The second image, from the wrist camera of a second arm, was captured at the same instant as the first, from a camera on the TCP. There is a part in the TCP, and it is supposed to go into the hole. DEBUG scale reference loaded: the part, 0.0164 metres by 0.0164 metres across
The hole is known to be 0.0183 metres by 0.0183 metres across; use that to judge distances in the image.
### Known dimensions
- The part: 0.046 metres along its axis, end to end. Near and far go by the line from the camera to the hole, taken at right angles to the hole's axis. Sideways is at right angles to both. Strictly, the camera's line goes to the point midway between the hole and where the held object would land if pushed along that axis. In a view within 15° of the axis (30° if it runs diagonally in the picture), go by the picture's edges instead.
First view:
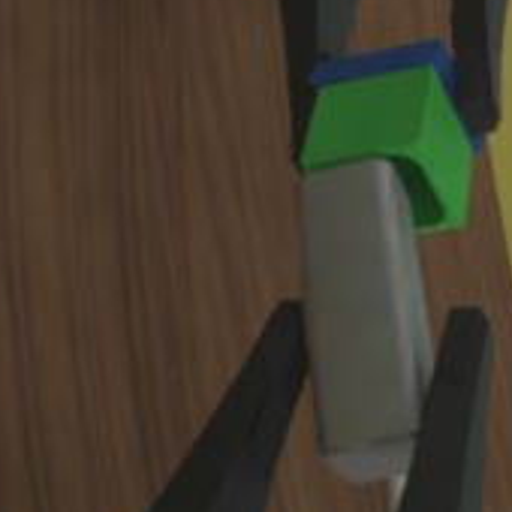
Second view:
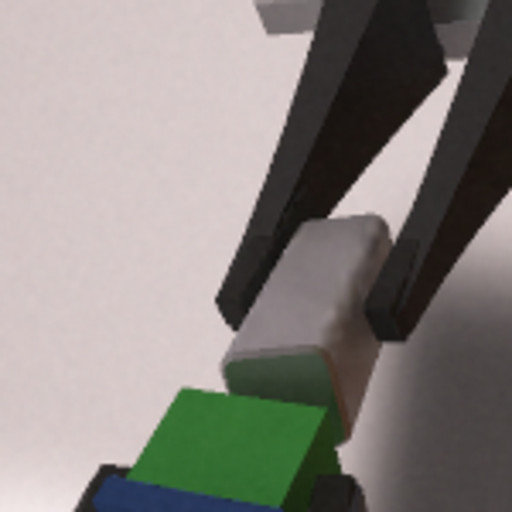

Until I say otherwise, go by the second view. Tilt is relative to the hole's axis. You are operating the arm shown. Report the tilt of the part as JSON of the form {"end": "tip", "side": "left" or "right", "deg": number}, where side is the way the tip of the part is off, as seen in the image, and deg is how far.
{"end": "tip", "side": "right", "deg": 2.5}

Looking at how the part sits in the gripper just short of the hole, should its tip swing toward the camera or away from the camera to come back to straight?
Its tip should swing 14.9° away from the camera.

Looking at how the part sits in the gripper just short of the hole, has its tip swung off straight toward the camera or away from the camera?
Its tip has swung 14.9° toward the camera.

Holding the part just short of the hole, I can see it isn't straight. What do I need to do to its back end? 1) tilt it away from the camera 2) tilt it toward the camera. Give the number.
2

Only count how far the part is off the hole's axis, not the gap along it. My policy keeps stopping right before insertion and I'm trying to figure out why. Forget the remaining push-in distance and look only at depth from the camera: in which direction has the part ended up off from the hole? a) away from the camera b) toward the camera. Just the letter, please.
b

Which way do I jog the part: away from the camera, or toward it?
away
